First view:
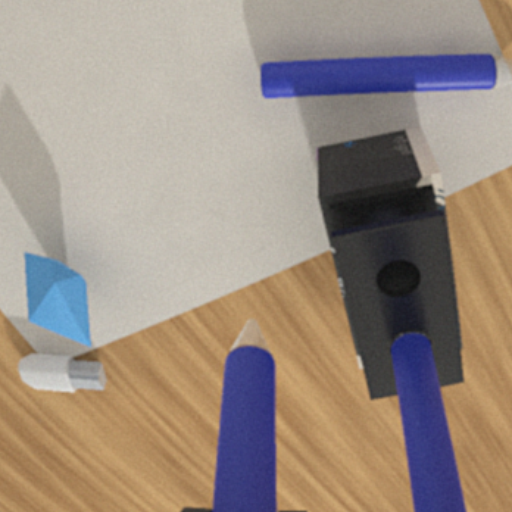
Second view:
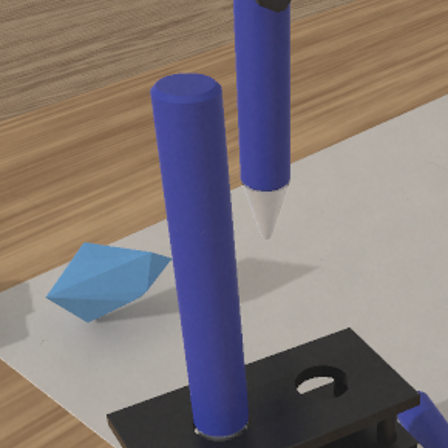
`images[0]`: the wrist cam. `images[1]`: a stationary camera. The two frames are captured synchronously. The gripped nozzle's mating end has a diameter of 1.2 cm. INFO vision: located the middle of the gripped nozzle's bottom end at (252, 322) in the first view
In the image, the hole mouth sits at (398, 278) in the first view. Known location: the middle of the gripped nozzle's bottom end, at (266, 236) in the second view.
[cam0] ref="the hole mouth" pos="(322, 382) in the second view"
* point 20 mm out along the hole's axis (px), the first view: (407, 321)
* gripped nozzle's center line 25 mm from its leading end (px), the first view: (249, 385)
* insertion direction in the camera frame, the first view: [0.01, -0.40, 0.92]
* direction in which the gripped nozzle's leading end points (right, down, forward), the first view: [-0.04, -0.39, 0.92]
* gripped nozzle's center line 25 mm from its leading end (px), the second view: (264, 150)
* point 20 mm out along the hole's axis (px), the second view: (321, 315)
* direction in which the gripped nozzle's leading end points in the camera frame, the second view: [-0.07, 0.76, 0.65]
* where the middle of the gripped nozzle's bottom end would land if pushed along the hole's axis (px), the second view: (269, 293)
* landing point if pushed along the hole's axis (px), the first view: (257, 284)

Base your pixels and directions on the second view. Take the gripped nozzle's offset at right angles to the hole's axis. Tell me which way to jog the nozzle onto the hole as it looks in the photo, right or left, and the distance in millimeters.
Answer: Right, 13 millimeters

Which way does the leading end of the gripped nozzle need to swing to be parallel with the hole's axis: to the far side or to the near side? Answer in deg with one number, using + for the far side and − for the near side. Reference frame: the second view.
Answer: -3

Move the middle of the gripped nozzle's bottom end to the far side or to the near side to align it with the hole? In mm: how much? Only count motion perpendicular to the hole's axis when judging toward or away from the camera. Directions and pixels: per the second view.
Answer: 39 mm to the near side

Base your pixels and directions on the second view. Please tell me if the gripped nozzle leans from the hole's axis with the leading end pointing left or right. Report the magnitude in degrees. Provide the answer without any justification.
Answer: 2° left

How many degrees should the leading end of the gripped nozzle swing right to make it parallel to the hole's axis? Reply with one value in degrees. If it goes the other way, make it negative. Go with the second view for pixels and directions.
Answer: 2

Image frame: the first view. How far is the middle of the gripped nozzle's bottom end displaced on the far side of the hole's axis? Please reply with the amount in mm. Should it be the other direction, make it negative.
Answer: 0
